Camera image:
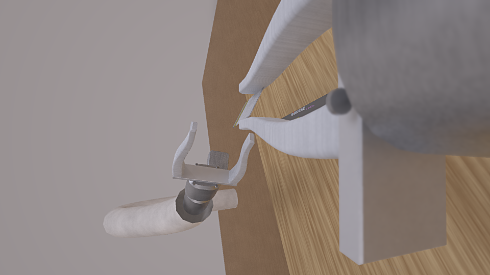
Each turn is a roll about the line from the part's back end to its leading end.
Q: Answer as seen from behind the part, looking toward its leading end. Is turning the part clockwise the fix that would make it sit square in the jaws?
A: no
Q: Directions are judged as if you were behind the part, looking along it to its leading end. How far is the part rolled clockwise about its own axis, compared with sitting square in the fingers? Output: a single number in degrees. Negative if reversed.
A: 29
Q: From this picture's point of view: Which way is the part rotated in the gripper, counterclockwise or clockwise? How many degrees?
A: 29° clockwise
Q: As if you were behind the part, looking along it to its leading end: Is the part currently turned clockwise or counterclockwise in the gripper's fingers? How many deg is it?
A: 29° clockwise
